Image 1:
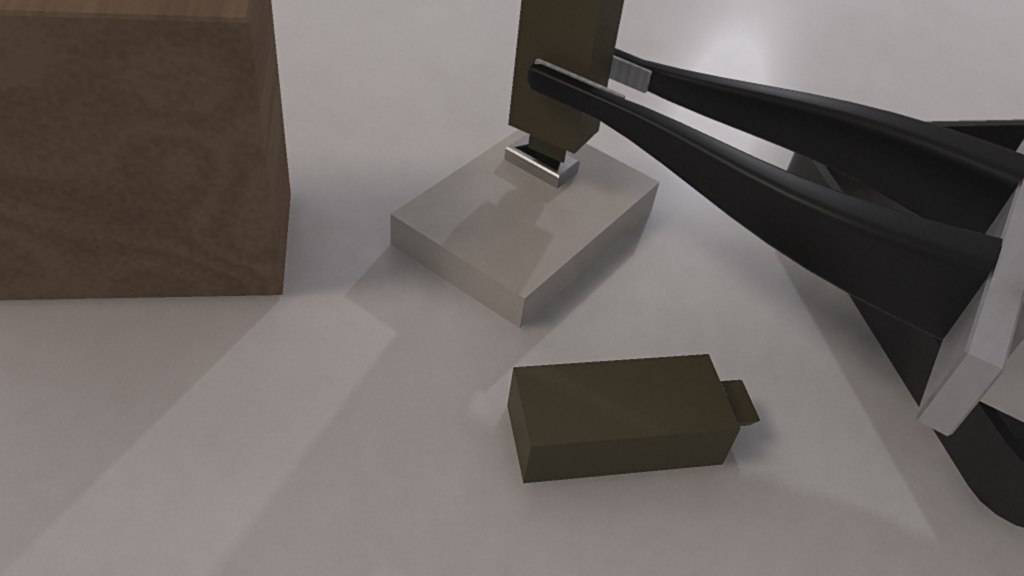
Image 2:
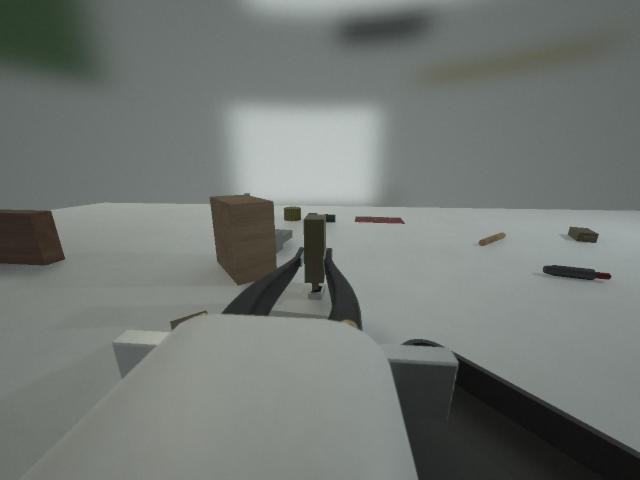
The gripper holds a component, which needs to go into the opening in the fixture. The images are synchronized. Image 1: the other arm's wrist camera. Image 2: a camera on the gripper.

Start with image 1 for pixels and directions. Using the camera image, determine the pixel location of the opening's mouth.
(542, 153)
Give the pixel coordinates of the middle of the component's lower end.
(550, 151)
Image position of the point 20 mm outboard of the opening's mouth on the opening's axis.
(554, 83)
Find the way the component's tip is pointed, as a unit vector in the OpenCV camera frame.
[-0.09, 0.71, 0.70]
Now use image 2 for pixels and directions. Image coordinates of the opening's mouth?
(317, 288)
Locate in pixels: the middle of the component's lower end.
(315, 287)
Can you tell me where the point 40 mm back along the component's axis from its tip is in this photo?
(315, 227)
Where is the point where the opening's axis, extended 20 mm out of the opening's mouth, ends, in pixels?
(317, 260)
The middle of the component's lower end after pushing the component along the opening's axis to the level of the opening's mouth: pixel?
(315, 290)
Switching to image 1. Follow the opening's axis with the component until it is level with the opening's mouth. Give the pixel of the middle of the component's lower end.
(548, 158)
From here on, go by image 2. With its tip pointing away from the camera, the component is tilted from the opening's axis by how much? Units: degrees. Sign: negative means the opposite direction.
-1
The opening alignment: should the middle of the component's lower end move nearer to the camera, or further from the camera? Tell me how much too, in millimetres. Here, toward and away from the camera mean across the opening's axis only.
further, 2.1 mm
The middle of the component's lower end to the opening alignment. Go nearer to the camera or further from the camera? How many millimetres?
further, 2.1 mm
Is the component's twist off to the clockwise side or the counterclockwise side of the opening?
counterclockwise
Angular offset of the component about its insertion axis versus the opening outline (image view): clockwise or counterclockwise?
counterclockwise
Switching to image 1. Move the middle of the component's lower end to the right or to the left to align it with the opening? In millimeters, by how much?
left, 1.6 mm
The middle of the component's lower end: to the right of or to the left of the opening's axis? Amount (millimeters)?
right, 1.6 mm
